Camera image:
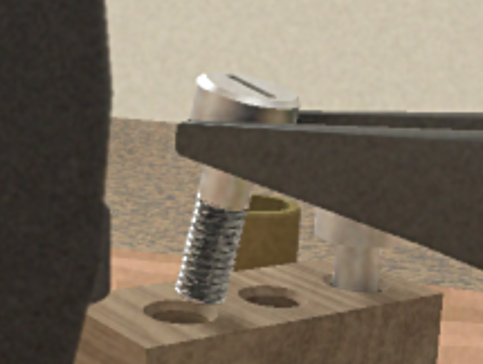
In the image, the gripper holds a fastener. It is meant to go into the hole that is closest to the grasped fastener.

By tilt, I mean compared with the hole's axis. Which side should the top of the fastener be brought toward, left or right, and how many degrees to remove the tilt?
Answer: Left, 9°
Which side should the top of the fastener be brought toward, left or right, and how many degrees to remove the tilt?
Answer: Left, 9°
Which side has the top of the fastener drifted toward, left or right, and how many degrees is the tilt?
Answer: Right, 9°
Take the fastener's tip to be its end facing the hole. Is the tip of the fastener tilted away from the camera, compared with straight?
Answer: Yes
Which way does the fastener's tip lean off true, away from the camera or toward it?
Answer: Away
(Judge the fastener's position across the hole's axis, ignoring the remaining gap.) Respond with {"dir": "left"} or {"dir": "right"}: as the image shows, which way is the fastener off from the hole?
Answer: {"dir": "right"}
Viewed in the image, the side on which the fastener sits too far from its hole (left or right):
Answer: Right
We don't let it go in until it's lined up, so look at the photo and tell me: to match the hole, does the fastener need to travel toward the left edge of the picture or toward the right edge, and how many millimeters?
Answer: Toward the left edge, 4.2 mm
